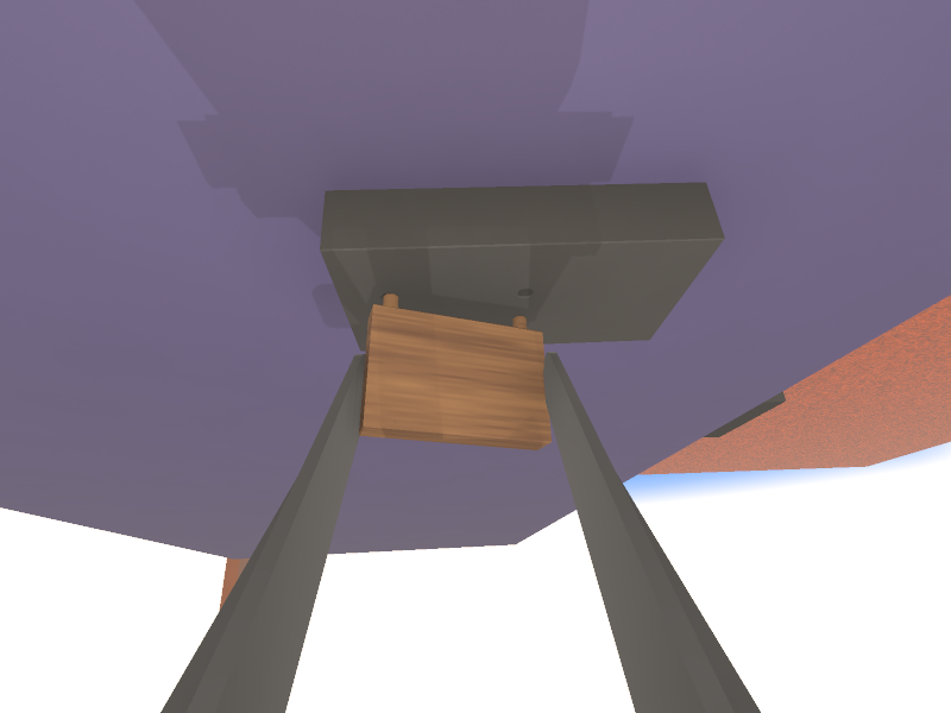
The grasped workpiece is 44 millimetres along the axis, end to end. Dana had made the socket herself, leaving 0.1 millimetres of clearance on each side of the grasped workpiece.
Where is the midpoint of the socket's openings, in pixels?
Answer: (457, 295)
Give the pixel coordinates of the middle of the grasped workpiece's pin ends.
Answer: (457, 307)
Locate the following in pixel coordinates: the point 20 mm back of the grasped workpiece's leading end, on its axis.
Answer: (457, 364)
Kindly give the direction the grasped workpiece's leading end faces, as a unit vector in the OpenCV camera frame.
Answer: [-0.02, -0.90, 0.43]
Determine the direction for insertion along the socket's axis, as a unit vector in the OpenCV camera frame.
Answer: [-0.06, -0.90, 0.43]
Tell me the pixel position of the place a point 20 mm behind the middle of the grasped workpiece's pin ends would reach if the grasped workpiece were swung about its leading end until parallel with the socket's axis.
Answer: (460, 364)
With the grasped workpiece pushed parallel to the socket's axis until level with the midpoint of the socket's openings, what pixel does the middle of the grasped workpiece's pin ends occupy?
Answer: (457, 301)
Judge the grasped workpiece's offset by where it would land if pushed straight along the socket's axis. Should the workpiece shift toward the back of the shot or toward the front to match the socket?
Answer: Toward the front
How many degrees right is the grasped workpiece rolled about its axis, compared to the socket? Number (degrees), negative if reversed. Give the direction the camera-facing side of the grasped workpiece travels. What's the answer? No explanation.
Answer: 18
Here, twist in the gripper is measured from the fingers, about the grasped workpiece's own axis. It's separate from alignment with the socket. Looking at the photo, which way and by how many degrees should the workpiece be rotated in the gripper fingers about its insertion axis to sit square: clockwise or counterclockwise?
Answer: counterclockwise, 18°
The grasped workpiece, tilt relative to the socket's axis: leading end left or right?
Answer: Right
